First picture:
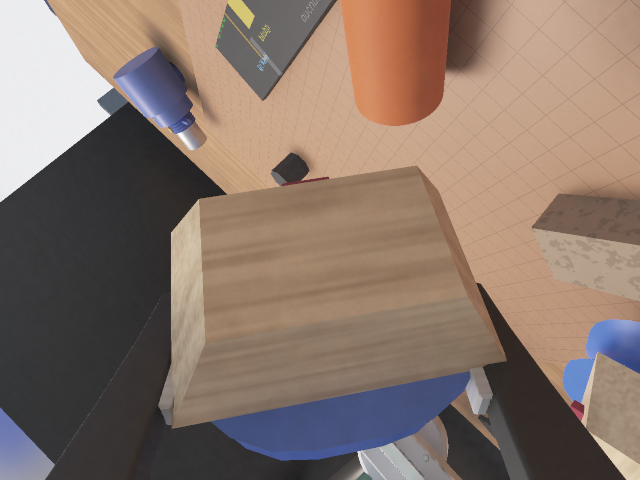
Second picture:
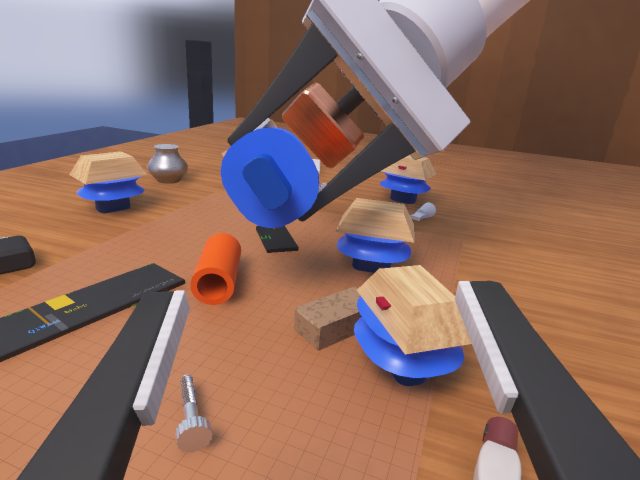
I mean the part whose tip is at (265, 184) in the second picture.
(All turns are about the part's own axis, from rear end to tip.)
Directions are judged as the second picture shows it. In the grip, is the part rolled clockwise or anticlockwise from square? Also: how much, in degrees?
8.6 deg clockwise
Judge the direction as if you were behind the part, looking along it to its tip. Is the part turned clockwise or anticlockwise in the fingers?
Anticlockwise
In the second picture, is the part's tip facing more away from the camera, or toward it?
Toward
